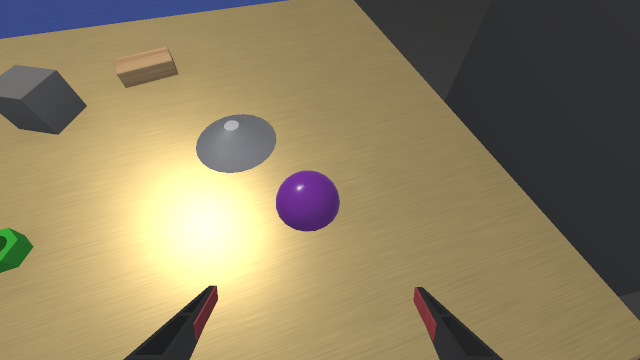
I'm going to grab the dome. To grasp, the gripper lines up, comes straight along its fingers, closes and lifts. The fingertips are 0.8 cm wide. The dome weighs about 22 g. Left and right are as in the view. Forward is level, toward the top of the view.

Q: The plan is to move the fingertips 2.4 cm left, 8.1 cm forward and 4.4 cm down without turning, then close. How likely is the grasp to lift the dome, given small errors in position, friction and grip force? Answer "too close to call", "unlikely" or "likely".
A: likely

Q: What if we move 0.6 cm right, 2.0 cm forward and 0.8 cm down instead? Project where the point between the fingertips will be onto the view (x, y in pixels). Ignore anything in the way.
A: [327, 258]

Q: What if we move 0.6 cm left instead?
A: [303, 293]

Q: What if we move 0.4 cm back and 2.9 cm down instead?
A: [315, 311]

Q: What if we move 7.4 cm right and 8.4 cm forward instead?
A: [427, 161]
